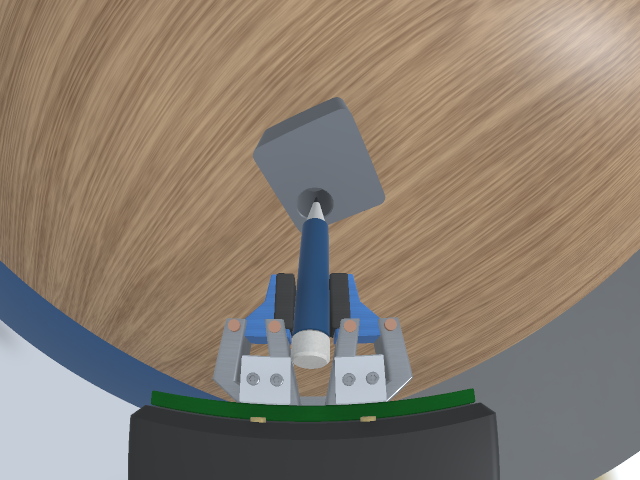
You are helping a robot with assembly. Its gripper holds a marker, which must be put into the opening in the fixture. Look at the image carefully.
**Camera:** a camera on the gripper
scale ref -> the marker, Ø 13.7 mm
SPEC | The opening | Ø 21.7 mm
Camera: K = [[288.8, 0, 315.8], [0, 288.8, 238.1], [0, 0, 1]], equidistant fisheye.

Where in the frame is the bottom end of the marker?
[316, 197]

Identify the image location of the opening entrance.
[314, 204]

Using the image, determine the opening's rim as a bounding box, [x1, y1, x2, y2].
[296, 188, 332, 219]

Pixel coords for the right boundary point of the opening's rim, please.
[332, 204]

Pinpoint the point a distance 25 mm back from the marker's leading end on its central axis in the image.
[315, 224]

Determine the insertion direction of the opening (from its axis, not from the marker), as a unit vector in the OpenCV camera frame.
[-0.01, -0.61, 0.79]

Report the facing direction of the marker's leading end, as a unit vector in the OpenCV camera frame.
[0.02, -0.66, 0.75]

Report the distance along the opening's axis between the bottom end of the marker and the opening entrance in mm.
0.2 mm

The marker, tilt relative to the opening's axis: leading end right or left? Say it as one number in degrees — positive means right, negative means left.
2

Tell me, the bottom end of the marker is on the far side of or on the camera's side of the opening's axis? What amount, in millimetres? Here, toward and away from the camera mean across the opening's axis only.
Camera's side, 4.6 mm

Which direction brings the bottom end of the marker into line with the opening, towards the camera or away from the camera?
Away

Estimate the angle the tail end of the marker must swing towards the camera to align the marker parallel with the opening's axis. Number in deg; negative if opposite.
4
